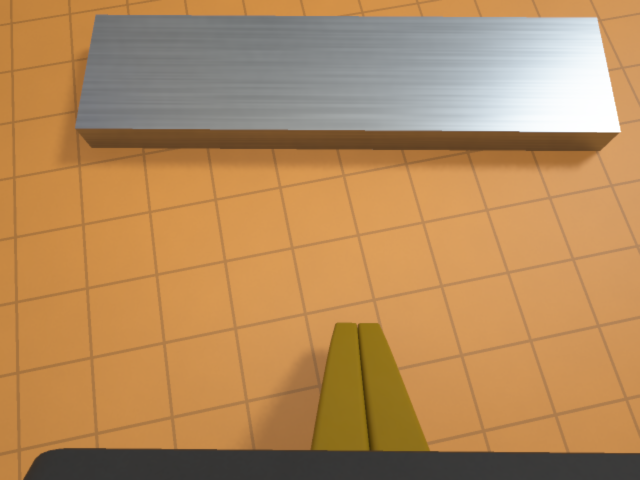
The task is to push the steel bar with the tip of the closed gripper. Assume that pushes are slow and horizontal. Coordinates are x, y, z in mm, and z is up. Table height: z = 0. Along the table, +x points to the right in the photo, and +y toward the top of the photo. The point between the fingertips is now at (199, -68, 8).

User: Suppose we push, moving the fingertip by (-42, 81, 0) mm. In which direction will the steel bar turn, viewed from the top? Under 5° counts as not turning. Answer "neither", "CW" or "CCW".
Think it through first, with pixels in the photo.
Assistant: The push goes from (356, 335) to (222, 87).
In the photo, it goes mostly up.
The center of mass is at (345, 82).
The push's line passes left of the center of mass.
Pushing up, left of the center of mass, turns it clockwise.
Answer: CW

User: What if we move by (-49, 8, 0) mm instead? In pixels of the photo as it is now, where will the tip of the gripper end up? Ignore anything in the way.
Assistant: (181, 306)

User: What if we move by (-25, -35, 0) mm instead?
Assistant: (260, 474)

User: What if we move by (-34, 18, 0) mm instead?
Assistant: (237, 273)

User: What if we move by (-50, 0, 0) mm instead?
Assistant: (177, 335)

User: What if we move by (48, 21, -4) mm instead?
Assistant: (516, 266)
